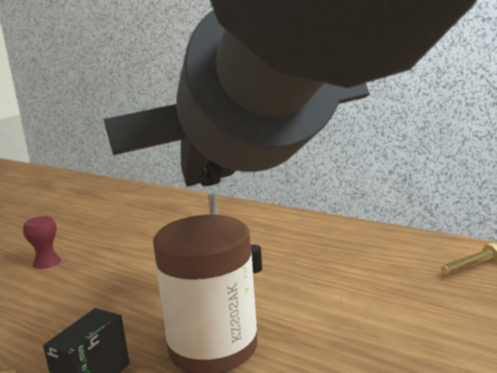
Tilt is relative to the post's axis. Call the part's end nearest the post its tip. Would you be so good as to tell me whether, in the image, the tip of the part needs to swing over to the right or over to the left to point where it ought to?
It needs to swing 5° over to the left.
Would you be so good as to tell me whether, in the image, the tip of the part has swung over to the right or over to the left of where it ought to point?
It has swung 5° over to the right.
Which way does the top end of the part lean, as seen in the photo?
Left
